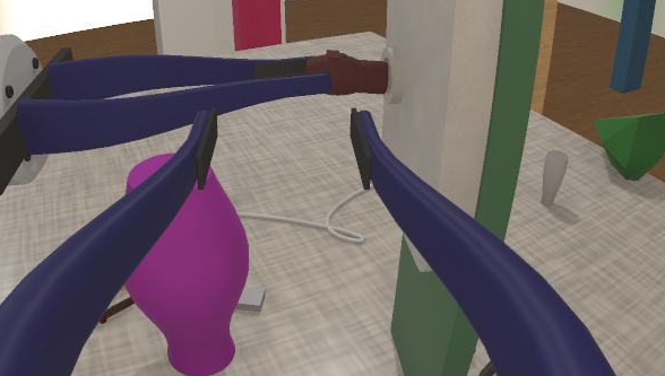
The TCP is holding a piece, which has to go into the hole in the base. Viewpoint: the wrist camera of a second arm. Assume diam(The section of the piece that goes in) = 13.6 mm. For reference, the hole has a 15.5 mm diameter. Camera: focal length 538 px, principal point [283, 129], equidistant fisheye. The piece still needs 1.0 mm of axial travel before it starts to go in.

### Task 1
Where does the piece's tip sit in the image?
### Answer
[385, 78]

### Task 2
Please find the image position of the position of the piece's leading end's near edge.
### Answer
[388, 77]

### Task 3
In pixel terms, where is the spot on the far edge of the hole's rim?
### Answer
[382, 76]

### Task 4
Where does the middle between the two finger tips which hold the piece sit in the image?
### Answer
[326, 73]

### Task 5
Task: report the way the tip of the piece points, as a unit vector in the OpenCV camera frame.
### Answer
[1.00, 0.06, -0.01]

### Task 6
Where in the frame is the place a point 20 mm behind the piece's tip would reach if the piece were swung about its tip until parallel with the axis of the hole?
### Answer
[337, 80]

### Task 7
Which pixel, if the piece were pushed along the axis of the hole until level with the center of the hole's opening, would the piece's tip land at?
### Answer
[388, 77]

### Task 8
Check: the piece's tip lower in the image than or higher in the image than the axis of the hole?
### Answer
Lower

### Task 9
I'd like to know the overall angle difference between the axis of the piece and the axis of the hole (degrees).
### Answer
8
